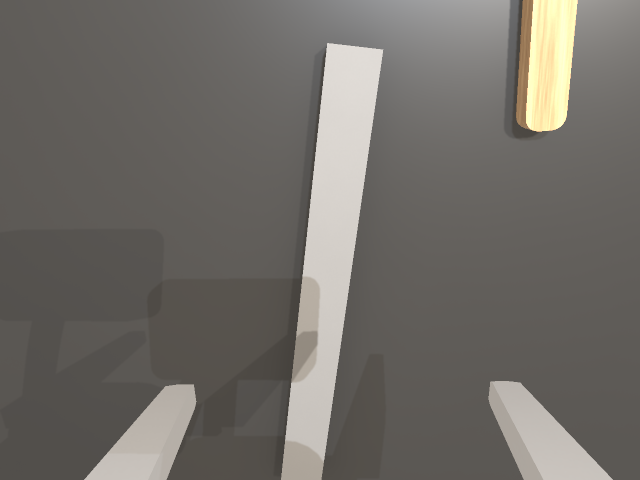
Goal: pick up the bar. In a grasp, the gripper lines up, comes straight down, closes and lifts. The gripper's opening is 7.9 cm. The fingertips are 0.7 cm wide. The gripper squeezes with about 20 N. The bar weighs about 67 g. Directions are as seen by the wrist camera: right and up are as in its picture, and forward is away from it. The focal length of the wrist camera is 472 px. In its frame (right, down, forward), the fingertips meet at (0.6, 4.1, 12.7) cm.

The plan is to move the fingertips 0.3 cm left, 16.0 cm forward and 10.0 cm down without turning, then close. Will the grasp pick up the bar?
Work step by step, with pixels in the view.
Open fingertips: (259, 471) and (388, 470)
Their height above the table: 1.0 cm
Way in: clear.
The fingers overlap it by 0.3 cm from their tips.
Width at the pads: 2.4 cm
Once gripped, the pads press on it about 5° from head-on.
Weight: about 67 g
Center of mass: (323, 298), 11.6 cm horizontally from the middle of where it's gripped
The pads can hold that.
Answer: Yes.

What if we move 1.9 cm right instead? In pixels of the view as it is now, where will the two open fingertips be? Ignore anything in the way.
(266, 393) and (562, 390)

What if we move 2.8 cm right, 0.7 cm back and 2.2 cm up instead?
(295, 316) and (609, 311)

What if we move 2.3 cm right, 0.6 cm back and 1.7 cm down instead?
(278, 468) and (589, 466)

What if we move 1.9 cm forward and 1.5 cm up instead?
(211, 325) and (466, 321)
